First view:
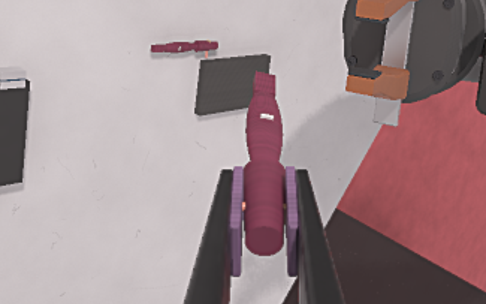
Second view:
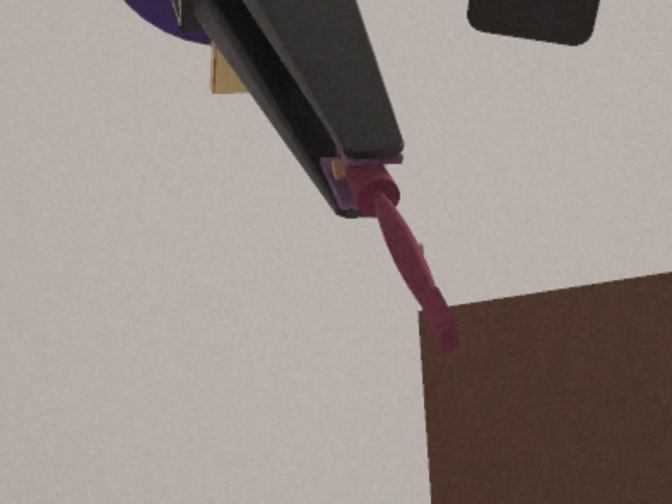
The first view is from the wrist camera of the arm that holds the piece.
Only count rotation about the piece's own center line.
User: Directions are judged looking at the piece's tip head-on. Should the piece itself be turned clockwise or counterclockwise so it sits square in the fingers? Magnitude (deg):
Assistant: Clockwise, 13°

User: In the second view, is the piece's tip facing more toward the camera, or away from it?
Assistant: Toward
